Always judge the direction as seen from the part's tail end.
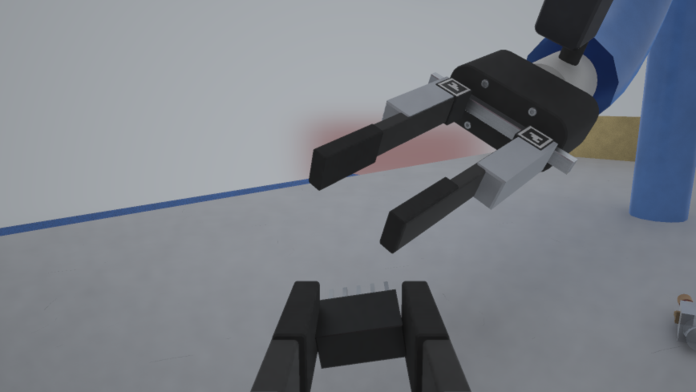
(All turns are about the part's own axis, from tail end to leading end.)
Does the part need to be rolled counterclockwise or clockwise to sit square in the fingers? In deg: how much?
9° clockwise

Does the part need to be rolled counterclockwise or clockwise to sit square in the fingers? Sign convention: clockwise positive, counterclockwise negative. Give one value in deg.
+9
